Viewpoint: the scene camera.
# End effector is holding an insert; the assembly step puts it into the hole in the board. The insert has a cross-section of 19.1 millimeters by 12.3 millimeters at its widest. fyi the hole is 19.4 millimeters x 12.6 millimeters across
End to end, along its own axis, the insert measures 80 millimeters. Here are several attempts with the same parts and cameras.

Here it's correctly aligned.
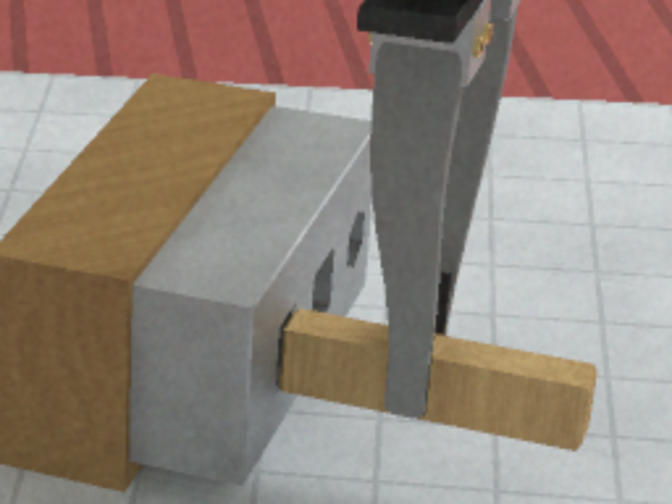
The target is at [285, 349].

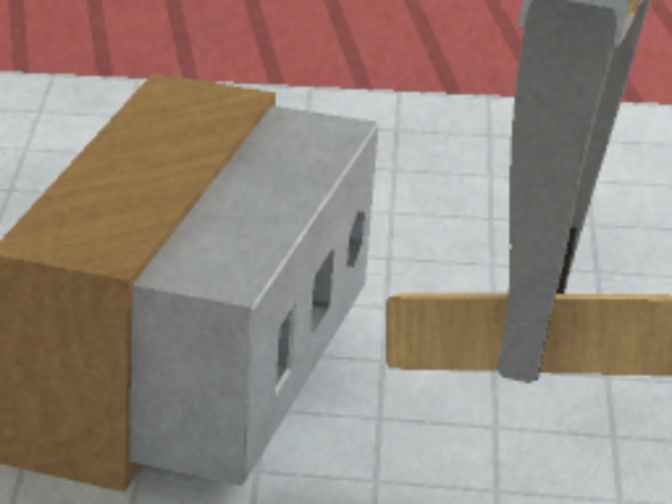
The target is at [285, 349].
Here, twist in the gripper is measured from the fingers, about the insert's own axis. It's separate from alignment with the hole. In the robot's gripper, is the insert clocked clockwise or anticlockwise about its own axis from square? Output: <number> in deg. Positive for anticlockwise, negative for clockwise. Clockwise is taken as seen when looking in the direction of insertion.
-21
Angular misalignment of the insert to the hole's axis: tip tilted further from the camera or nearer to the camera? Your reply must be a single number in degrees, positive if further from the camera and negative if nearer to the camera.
5

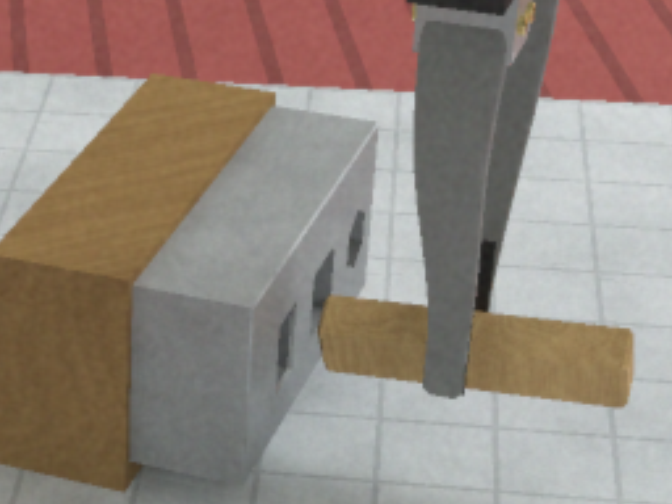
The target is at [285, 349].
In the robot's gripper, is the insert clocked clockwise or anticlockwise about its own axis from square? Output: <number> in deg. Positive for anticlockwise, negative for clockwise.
28
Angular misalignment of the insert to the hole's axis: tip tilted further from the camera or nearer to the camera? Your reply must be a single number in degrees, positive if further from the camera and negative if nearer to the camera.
0

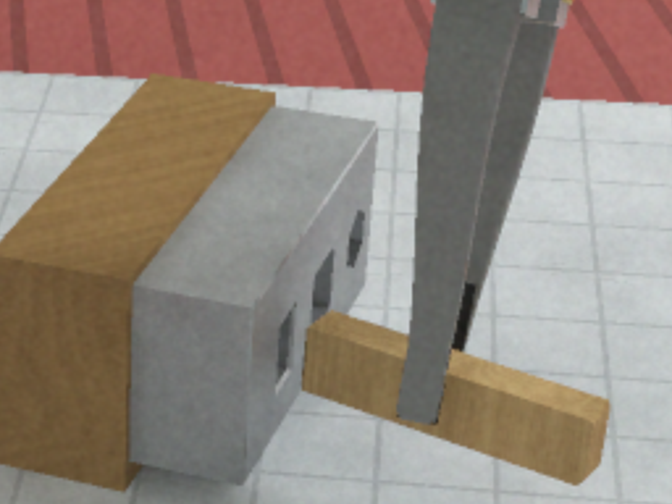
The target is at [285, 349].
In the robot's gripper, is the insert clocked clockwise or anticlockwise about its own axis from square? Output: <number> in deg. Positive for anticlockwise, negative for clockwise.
22
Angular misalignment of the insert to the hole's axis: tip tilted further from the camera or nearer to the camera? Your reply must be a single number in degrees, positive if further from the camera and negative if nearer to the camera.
11

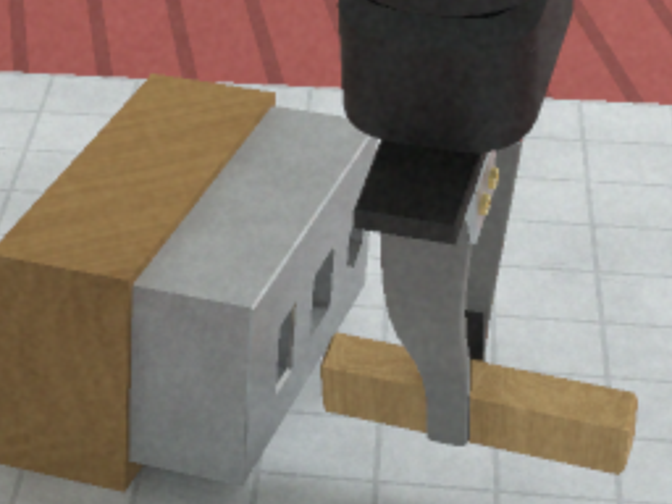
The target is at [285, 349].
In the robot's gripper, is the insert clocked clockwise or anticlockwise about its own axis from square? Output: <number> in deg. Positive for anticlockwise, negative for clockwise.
0
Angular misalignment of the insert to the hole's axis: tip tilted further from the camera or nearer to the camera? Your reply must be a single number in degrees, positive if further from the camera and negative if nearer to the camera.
1

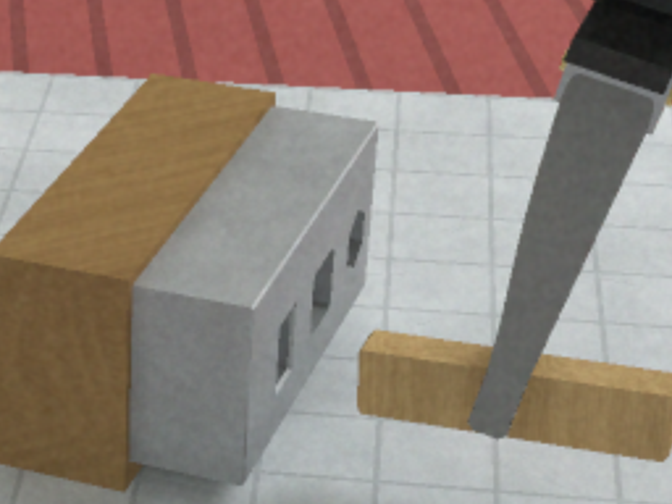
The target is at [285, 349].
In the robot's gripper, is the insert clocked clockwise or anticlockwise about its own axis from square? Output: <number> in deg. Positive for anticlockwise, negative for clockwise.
-2
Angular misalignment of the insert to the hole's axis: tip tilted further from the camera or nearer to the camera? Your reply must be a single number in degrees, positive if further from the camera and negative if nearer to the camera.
2

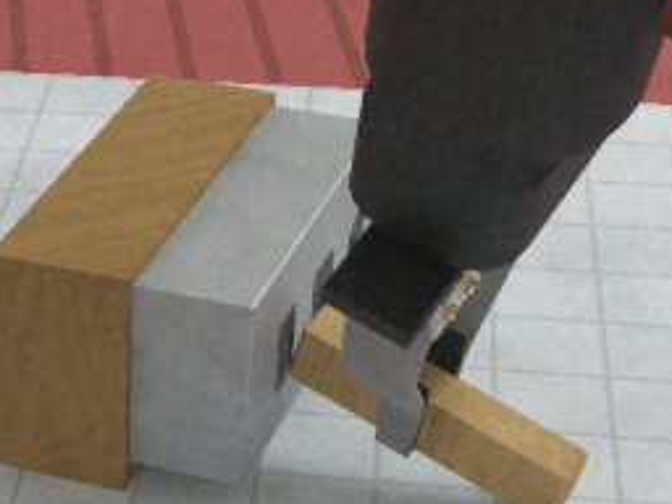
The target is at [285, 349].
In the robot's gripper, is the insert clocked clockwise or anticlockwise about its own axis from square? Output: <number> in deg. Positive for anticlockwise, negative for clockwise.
-16
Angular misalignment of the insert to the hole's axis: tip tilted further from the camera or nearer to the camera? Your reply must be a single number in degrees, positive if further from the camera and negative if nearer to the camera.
0

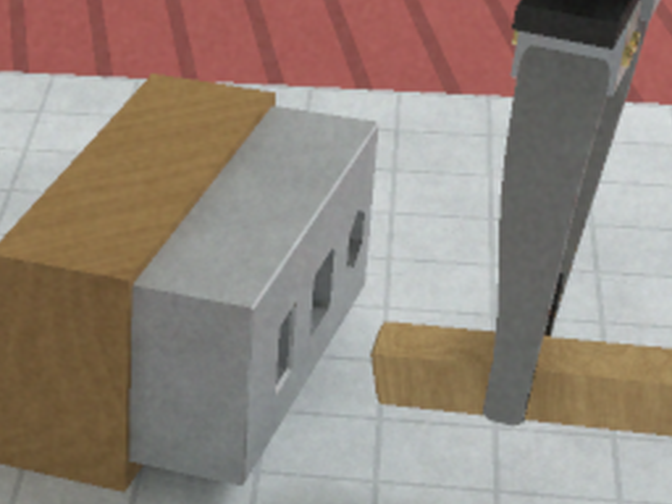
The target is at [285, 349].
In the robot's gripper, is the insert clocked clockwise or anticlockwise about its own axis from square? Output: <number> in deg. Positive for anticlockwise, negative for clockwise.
17
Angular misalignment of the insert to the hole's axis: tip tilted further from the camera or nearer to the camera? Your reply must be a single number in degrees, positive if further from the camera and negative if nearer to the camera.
3
